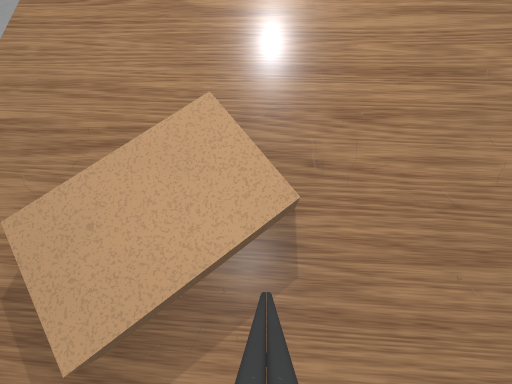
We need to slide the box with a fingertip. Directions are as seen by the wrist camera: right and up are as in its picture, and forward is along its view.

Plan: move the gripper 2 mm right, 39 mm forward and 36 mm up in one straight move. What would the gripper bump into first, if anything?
The table

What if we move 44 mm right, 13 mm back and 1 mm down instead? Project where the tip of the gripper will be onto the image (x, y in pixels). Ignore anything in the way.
(342, 305)

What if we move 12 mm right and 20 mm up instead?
(285, 263)

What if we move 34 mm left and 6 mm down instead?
(212, 304)
